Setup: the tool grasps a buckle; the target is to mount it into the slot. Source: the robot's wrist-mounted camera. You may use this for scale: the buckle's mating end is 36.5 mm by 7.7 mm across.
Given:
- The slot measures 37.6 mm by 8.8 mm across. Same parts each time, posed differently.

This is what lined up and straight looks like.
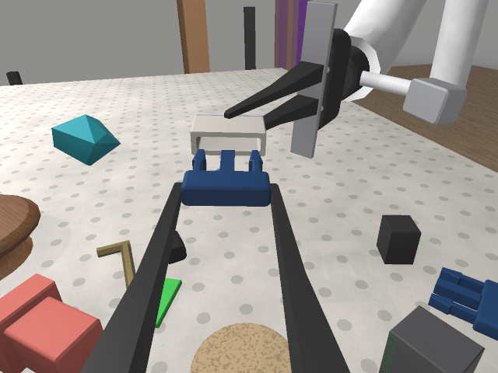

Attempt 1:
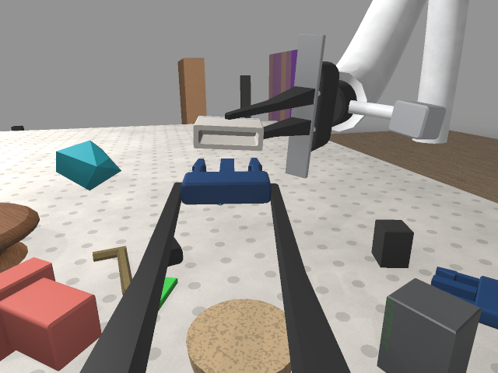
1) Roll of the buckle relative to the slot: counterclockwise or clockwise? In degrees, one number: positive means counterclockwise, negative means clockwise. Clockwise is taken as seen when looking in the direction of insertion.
3
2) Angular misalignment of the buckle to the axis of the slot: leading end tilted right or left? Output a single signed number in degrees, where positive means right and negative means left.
0
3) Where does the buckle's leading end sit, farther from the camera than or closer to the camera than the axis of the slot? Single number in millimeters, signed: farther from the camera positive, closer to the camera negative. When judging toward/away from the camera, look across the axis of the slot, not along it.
7
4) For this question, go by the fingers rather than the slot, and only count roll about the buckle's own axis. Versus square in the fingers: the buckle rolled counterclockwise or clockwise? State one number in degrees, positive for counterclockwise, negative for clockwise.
2
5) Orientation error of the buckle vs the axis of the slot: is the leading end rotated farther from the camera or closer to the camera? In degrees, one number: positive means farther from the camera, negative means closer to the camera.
0
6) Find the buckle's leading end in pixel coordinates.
[227, 164]
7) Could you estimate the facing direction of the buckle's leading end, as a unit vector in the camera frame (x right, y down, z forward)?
[-0.04, -0.38, 0.92]

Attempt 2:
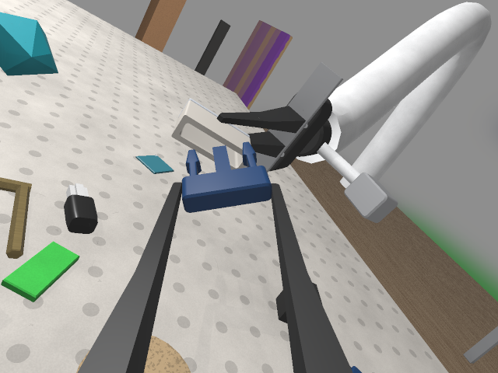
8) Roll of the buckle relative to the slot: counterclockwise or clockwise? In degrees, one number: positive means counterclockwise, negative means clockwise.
39
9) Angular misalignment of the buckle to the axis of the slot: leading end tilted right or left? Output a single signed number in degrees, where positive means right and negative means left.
-7
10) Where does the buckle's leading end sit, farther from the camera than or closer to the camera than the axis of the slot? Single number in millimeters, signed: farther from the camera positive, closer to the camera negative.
1
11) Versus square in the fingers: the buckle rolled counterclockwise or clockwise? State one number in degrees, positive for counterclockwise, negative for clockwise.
6
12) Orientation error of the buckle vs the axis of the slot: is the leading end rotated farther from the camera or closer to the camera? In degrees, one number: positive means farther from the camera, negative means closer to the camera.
-6
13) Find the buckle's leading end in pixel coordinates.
[219, 151]
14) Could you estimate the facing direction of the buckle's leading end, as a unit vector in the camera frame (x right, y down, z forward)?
[-0.16, -0.61, 0.78]

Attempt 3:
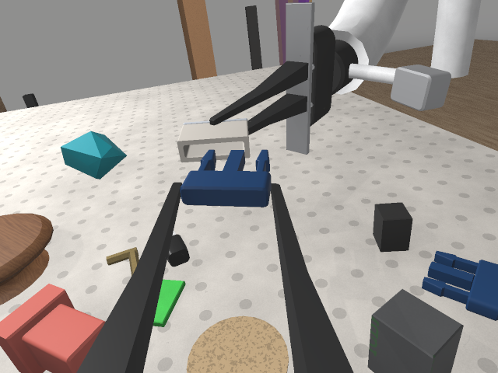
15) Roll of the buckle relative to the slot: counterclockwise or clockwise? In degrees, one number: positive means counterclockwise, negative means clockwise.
0
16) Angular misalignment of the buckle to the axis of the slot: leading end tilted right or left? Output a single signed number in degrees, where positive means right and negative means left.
10
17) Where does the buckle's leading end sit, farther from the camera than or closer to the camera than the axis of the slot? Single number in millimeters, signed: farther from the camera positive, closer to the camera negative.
-9
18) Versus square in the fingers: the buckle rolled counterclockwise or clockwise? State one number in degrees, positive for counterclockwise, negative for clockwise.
6
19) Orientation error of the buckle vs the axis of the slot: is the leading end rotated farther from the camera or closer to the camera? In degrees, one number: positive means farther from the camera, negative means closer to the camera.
-1
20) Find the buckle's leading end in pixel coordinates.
[238, 155]
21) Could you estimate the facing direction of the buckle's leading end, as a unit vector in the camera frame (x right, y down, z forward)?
[0.14, -0.54, 0.83]

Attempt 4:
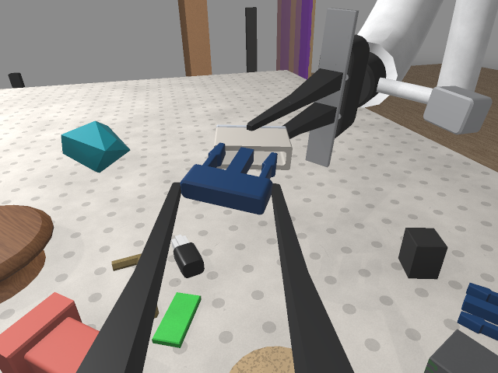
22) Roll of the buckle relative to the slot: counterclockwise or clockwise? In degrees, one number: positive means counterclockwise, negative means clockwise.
0
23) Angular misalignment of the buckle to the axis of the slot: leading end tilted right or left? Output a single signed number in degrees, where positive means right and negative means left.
19
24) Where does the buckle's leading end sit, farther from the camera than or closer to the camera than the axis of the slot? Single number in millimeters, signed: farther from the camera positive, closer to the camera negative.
-6
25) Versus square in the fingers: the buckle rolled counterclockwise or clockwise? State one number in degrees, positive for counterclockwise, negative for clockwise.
1
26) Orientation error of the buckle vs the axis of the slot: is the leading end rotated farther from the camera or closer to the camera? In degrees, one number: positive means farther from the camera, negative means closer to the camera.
-3
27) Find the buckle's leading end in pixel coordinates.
[247, 153]
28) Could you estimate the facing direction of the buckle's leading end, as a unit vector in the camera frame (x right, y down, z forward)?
[0.30, -0.57, 0.76]

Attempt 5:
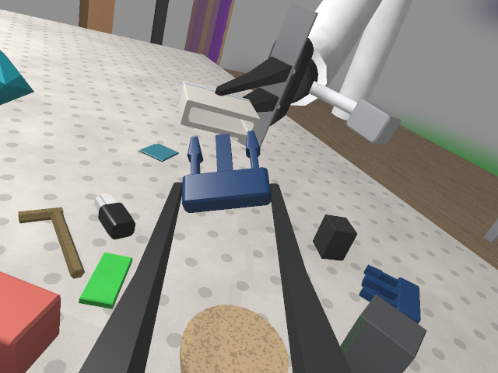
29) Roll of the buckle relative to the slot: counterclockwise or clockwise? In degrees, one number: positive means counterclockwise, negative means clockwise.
27
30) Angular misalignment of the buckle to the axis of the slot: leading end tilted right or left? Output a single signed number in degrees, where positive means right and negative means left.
12
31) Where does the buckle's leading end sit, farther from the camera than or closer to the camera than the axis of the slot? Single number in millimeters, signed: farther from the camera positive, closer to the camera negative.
0
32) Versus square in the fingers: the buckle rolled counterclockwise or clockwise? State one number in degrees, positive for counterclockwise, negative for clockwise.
5
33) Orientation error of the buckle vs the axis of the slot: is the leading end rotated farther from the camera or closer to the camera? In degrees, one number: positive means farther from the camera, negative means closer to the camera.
-17
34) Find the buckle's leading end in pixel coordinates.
[223, 138]
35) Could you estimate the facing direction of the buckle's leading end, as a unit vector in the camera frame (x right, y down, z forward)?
[-0.09, -0.82, 0.56]

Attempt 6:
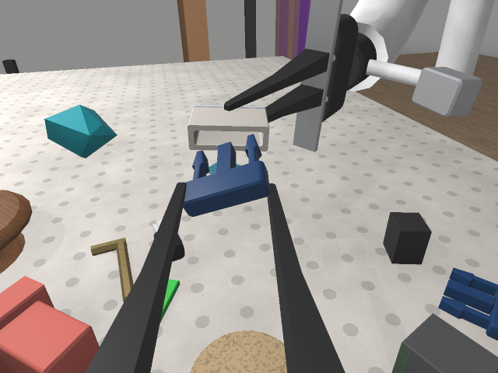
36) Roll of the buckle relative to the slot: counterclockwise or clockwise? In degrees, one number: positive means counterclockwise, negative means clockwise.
22
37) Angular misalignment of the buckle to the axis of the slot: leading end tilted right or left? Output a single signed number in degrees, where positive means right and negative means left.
-1
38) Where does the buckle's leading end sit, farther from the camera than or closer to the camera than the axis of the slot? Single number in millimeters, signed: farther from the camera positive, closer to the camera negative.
4
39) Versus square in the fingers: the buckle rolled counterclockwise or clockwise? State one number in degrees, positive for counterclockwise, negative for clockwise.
22
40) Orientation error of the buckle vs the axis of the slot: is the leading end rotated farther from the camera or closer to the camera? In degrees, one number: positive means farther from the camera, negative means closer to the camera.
-7
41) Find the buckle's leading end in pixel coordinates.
[227, 148]
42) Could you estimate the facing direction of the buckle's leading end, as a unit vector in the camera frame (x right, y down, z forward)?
[-0.03, -0.67, 0.74]

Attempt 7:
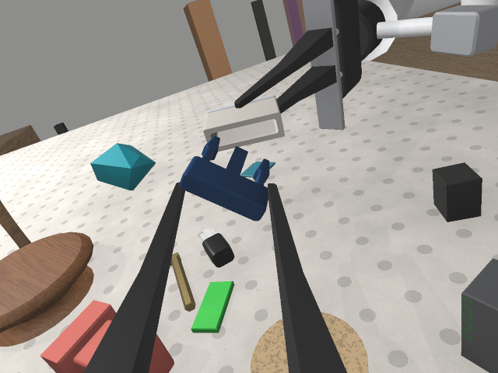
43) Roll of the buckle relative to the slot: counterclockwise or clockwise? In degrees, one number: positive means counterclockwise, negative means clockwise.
-37
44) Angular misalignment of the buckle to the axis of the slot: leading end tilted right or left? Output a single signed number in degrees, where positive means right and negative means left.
12
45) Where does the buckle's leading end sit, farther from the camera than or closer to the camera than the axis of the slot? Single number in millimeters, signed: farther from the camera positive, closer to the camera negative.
7
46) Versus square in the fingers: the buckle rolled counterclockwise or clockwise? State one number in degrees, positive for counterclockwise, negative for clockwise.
-21
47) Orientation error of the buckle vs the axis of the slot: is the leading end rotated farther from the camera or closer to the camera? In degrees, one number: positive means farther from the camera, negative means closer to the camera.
-3
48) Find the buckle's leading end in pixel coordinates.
[239, 153]
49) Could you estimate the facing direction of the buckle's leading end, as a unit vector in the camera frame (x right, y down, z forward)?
[0.17, -0.58, 0.80]
